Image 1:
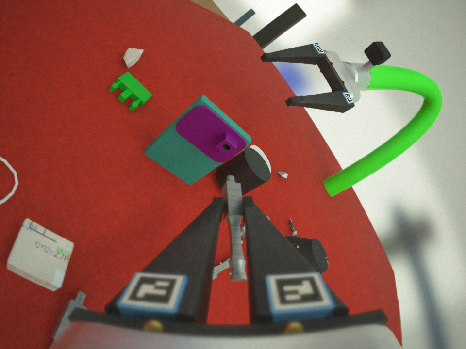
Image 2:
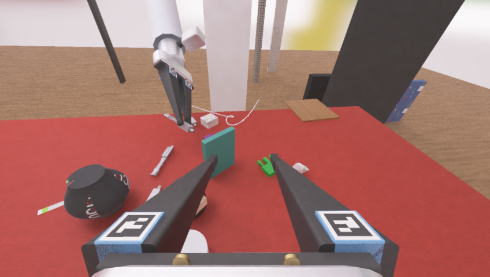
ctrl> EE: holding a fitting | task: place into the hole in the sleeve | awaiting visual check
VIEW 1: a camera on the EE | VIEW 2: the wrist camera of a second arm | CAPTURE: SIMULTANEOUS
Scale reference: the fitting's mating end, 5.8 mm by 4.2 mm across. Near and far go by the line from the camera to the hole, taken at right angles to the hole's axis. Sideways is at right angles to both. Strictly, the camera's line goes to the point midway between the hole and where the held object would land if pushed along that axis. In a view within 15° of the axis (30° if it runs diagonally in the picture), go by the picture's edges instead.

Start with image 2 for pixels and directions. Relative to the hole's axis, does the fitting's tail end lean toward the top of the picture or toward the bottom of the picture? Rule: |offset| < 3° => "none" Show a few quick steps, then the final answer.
Leading end at [193, 131]
50 mm back along its center line: [175, 120]
If it were straight, that would be at [178, 118]
The difference has a component of 3.3 px toward the bottom of the picture
At about 0.57 px/mm, that's 3.3 / 0.57 = 5.8 mm
Its tail end leans asin(5.8 / 50) = 7° that way, so its leading end points toward the top of the picture
So: Down
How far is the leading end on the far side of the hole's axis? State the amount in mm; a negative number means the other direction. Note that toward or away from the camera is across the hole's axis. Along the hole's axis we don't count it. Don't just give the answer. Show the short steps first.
Image 2: leading end at [193, 131], hole at [207, 138]
Image 1: leading end at [230, 177], hole at [226, 147]
Let g be the gap along the axis, d the offset away from image 2's camera, and s the offset downward in image 2
s ≈ 5.1 mm
In image 2 it looks 23.5 mm out along the axis: 0.74 g - 0.68 d + 0.01 s = 23.5
In image 1 it looks 4.7 mm across the axis (right is positive): -0.97 d + 0.25 s = 4.7
Solving: g = 28.4 mm, d = -3.5 mm
So: -3.5
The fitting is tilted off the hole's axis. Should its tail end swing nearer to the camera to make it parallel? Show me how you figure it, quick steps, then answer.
Leading end at [193, 131]
50 mm back along its center line: [175, 120]
If it were straight, that would be at [178, 118]
The difference has a component of 1.8 px nearer to the camera
At about 0.48 px/mm, that's 1.8 / 0.48 = 3.8 mm
Its tail end leans asin(3.8 / 50) = 4° that way, so its leading end points further from the camera
So: No
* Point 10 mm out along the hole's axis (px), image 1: [225, 155]
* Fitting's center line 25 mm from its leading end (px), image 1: [232, 206]
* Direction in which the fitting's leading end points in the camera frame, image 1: [-0.07, -0.78, 0.63]
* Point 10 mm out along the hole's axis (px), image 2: [203, 135]
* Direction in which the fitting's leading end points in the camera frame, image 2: [0.79, 0.41, -0.46]
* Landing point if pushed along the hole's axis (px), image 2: [203, 139]
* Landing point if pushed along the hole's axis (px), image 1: [231, 151]
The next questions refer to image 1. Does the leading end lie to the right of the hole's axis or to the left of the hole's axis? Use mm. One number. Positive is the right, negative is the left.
4.6
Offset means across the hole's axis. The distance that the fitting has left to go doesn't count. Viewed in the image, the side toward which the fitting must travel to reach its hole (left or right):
Left
